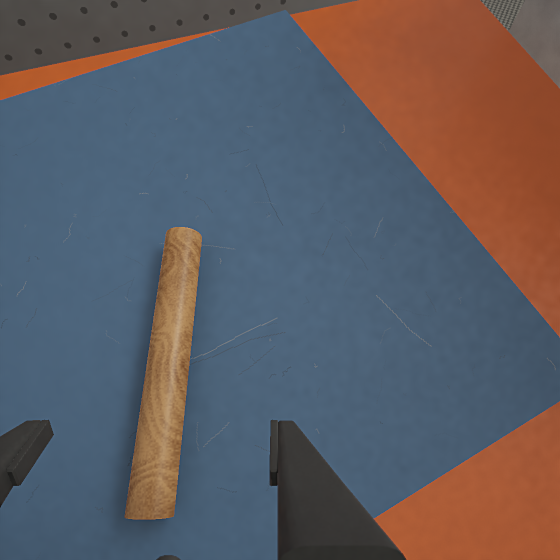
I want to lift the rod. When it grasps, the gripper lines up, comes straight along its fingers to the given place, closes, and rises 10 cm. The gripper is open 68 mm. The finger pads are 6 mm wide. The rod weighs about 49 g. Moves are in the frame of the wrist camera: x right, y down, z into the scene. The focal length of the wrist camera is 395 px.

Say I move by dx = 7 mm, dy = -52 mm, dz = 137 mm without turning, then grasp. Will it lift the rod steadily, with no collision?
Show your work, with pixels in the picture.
Open fingertips: (183, 270) and (286, 270)
Their height above the table: 18 mm
Way in: a finger hits the rod at (172, 283).
Answer: No.

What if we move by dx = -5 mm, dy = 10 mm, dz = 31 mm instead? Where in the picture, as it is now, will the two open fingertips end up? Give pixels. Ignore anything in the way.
(86, 423) and (260, 423)

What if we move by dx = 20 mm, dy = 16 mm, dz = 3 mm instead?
(119, 473) and (332, 473)
